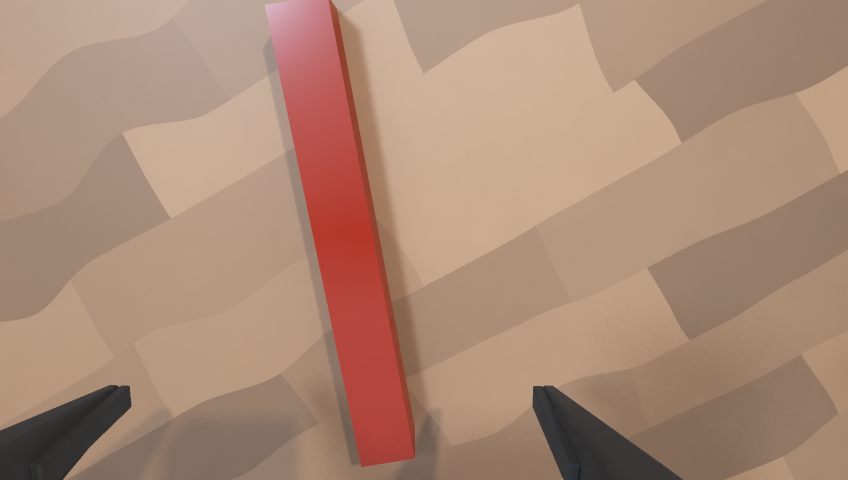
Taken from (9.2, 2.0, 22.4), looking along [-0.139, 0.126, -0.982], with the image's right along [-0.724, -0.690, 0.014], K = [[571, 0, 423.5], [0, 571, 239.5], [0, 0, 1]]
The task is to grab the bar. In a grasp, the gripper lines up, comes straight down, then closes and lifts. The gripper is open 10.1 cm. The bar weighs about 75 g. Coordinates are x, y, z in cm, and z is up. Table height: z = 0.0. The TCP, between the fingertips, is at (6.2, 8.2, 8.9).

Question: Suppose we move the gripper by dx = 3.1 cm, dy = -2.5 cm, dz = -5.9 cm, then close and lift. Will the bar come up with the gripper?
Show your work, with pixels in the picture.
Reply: Open fingertips: (189, 207) and (486, 208)
Their height above the table: 3.0 cm
Way in: clear.
Between the pads: nothing. They close 0.7 cm short of it.
Answer: No.

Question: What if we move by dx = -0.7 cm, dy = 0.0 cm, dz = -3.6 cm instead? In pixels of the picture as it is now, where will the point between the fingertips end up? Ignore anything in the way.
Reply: (366, 358)
